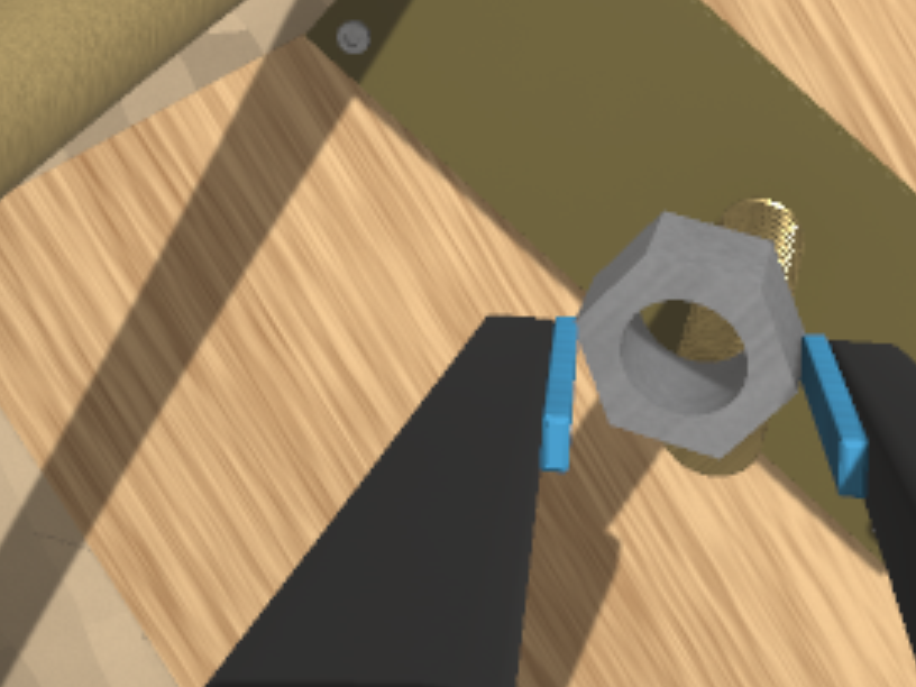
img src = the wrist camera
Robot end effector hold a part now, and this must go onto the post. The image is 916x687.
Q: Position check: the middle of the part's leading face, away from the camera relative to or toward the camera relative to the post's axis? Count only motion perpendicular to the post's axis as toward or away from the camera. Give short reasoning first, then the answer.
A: Leading end at [699, 307], post at [709, 431]
Gap along the axis ≈ 7.1 mm
Pushed straight on, it lands at [709, 274]
Its miss has a component of 148.6 px toward the camera
Scale that way ≈ 8.14 px/mm
Offset = 148.6 / 8.14 = 18.3 mm
Answer: toward

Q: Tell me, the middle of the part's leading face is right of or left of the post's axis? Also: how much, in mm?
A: left, 4.4 mm

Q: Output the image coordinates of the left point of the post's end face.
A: [658, 413]

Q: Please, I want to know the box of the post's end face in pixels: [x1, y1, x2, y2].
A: [657, 384, 762, 478]

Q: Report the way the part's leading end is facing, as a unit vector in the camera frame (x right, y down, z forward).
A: [0.30, -0.26, 0.92]

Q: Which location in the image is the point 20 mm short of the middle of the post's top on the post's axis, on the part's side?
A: [680, 543]

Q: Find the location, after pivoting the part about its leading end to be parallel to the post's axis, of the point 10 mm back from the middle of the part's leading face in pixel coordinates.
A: [684, 357]

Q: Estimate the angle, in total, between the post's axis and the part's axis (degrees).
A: 0 degrees
